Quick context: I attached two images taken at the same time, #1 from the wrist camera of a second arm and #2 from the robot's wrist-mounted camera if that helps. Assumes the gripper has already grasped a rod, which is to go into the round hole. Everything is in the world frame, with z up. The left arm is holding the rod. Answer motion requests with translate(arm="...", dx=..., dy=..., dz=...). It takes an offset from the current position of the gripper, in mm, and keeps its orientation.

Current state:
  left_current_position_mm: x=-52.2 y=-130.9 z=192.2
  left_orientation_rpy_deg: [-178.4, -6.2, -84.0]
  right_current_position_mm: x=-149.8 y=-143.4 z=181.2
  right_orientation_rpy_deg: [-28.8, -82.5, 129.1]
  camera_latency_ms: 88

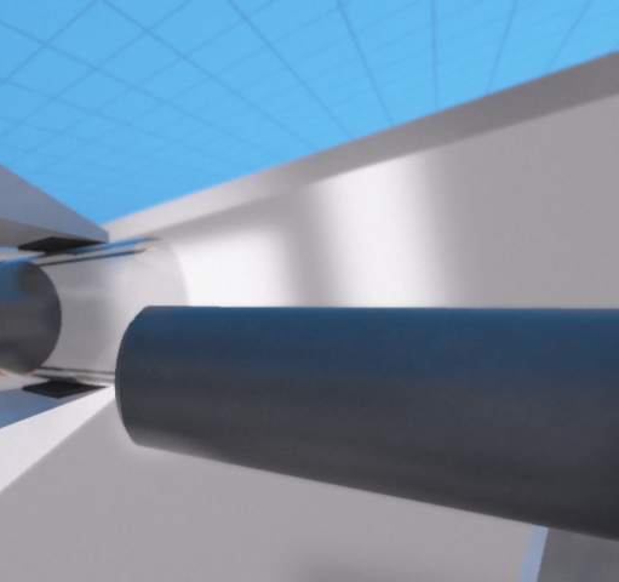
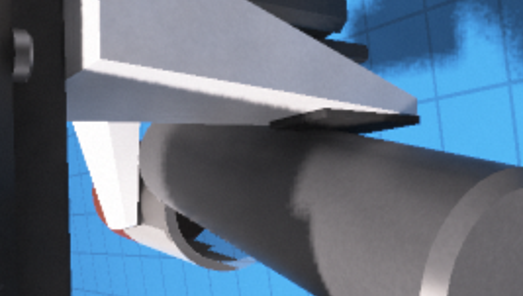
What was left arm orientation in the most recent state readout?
[-178.4, -6.2, -84.0]

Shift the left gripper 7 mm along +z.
translate(arm="left", dx=0.0, dy=0.0, dz=7.0)
